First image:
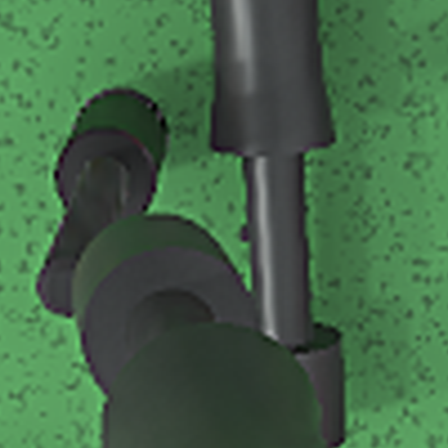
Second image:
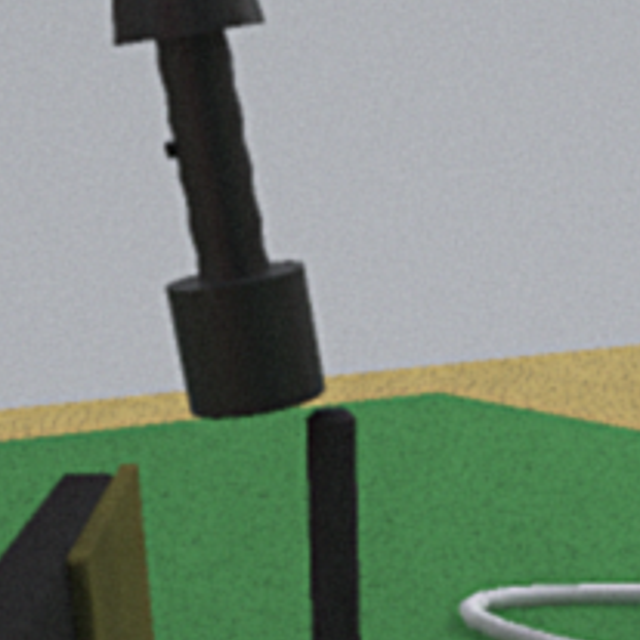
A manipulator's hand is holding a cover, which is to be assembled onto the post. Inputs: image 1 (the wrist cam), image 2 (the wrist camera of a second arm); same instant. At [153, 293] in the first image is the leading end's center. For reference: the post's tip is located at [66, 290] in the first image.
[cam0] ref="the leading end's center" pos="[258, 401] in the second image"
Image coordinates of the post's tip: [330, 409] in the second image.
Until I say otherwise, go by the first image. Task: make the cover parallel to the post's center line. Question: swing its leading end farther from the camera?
no
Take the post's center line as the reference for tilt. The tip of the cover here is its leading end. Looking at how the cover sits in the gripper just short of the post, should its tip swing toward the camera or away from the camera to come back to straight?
Its tip should swing 4° toward the camera.
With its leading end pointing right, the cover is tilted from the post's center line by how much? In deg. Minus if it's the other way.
-8
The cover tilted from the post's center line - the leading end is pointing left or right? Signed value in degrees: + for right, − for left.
-8
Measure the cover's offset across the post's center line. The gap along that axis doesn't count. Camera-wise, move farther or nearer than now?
Farther
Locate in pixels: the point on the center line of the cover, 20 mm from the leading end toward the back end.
[175, 344]
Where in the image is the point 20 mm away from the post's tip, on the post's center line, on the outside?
[46, 345]
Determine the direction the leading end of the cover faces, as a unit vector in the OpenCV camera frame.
[-0.16, -0.36, 0.92]
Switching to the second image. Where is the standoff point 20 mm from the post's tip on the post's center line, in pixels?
[327, 255]
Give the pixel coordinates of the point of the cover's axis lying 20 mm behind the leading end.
[230, 249]
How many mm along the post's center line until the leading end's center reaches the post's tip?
1.5 mm
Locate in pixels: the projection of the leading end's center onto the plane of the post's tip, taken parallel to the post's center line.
[258, 413]
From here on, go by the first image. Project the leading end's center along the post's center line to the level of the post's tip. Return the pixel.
[154, 290]
